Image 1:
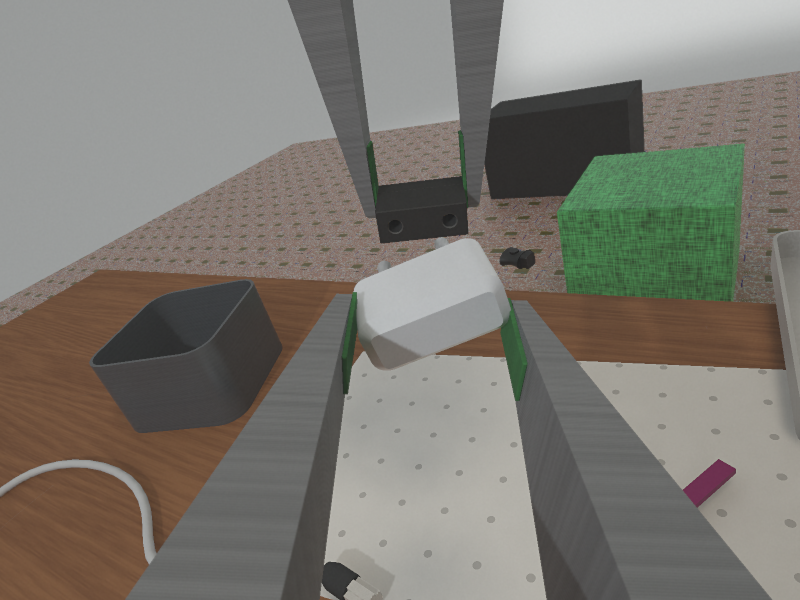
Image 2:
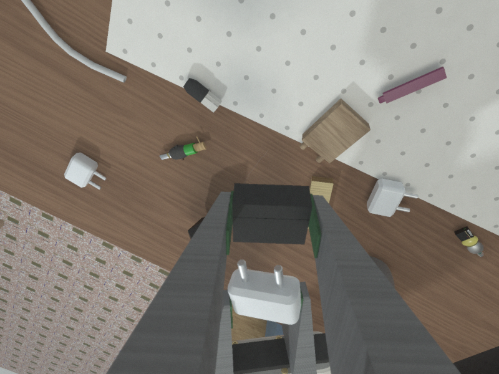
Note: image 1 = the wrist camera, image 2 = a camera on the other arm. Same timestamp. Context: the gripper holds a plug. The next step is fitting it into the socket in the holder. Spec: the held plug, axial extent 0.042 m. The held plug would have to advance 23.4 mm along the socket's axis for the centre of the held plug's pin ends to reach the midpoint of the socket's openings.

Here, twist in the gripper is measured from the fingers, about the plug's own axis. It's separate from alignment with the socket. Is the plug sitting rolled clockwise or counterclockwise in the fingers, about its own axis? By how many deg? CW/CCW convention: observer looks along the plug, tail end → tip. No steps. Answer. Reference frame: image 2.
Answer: 23° counterclockwise

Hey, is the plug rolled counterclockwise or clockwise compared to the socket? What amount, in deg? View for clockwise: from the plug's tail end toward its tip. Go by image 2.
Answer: 14° counterclockwise

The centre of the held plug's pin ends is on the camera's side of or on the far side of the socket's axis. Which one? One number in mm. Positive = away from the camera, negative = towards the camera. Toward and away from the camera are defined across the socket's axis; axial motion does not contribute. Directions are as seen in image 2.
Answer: -1.5

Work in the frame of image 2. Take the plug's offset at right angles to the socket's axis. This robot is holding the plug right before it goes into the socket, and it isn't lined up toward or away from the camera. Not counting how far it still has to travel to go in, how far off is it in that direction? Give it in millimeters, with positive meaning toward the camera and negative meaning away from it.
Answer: +1.5 mm

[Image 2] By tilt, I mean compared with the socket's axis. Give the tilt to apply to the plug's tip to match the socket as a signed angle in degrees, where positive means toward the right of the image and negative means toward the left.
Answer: +9°

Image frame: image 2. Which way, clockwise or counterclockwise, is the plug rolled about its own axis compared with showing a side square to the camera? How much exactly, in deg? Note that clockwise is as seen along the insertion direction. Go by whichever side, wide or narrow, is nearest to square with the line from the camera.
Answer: 23° counterclockwise
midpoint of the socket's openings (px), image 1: [422, 223]
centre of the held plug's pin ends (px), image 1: [412, 254]
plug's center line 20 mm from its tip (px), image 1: [423, 286]
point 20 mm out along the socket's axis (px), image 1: [423, 251]
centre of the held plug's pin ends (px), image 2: [259, 265]
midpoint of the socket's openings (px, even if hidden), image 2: [268, 232]
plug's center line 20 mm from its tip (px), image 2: [263, 287]
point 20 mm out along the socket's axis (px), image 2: [266, 259]
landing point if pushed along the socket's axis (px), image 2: [261, 234]
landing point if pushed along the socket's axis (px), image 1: [412, 221]
